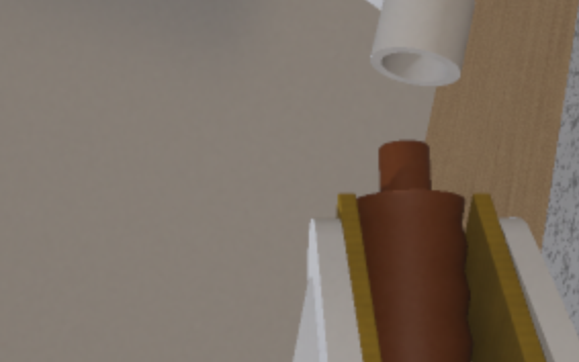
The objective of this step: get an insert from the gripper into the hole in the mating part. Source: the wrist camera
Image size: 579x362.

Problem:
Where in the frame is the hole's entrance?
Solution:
[414, 67]
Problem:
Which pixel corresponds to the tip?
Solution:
[403, 147]
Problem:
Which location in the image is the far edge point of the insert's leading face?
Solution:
[402, 154]
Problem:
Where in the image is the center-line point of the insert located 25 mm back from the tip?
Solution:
[411, 336]
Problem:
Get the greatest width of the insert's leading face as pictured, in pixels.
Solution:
51 px
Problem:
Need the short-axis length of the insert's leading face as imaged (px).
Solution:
14 px
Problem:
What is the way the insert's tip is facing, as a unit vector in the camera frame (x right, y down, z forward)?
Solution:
[-0.01, -0.98, 0.22]
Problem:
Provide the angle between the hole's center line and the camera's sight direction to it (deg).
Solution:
67 degrees
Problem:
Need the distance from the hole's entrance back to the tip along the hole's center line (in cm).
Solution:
0.3 cm
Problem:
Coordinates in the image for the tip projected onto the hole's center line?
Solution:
[410, 90]
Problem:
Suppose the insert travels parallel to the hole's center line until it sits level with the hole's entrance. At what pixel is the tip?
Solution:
[407, 127]
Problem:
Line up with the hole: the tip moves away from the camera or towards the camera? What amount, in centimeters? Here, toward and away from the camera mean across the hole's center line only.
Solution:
Towards, 2.1 cm
